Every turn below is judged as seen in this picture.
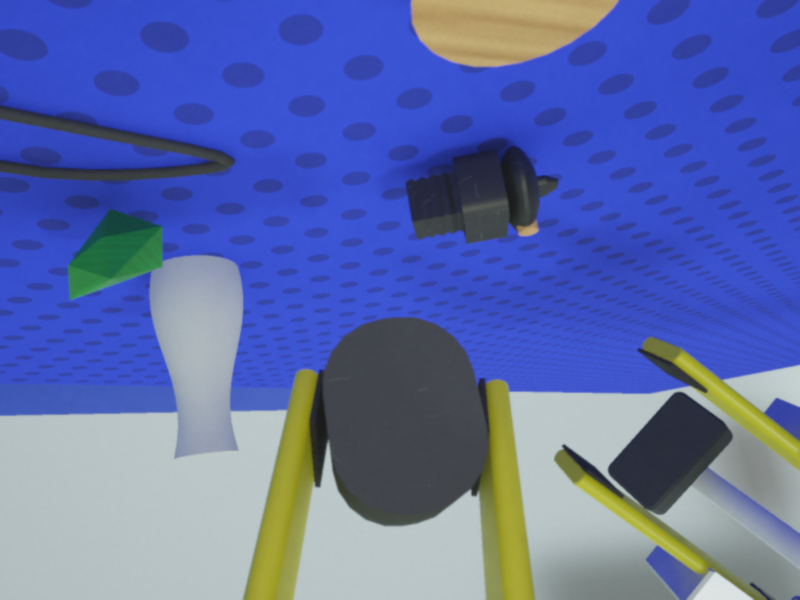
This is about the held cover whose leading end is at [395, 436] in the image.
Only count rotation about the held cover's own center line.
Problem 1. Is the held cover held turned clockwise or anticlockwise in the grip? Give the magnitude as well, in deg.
anticlockwise, 13°
